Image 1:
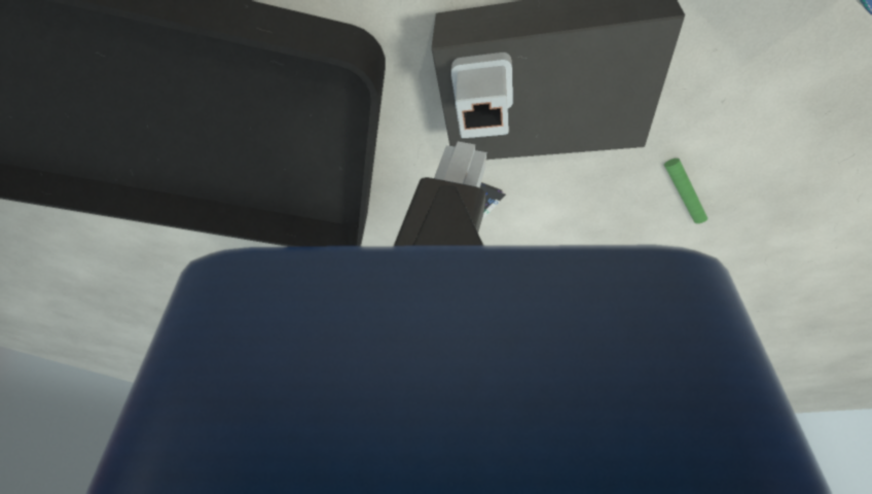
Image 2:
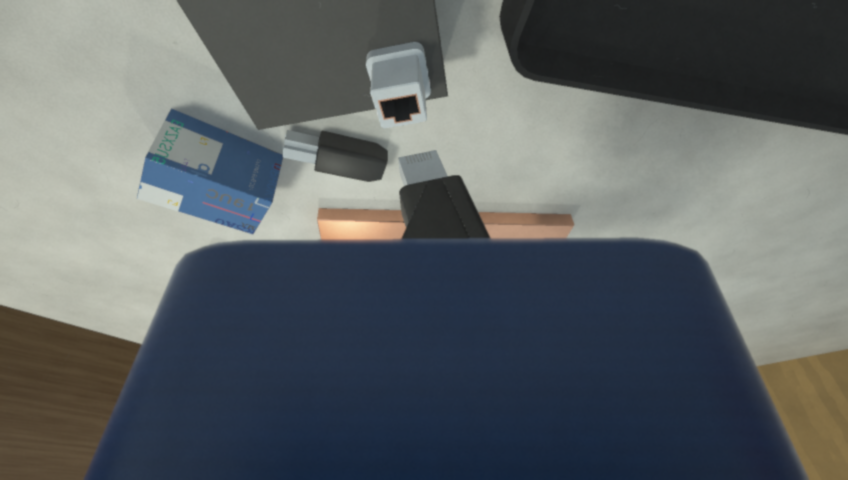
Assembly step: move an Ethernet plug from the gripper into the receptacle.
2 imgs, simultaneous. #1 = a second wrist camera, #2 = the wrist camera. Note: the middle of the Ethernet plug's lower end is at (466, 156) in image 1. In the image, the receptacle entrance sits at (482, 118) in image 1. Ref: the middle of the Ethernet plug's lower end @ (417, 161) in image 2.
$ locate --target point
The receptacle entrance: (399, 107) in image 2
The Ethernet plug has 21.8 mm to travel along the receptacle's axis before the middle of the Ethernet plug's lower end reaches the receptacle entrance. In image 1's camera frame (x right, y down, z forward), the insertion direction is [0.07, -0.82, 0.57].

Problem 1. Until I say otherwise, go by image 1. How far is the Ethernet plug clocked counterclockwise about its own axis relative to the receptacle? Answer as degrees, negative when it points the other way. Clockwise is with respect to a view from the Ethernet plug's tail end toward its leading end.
-8.2
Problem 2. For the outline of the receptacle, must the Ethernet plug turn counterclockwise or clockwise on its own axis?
Counterclockwise
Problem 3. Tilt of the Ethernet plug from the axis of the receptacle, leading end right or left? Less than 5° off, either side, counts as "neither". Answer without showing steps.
Right
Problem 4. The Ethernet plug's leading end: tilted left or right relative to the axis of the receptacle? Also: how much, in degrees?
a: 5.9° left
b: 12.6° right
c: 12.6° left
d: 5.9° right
b
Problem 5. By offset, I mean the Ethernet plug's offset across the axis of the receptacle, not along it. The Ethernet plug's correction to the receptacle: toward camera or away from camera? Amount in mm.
Away from camera, 4.1 mm.
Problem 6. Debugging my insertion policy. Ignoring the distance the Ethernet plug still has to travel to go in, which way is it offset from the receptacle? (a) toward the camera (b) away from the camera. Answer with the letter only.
a
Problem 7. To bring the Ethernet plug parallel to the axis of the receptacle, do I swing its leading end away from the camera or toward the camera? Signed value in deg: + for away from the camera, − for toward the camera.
2.3
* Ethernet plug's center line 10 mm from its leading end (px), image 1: (457, 182)
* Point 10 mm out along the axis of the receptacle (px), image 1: (482, 139)
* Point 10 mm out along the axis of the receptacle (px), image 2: (400, 126)
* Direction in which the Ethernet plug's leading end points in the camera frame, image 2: [-0.25, -0.75, 0.62]
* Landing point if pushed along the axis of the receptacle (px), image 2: (415, 116)
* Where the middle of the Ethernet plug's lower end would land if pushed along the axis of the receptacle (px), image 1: (467, 108)
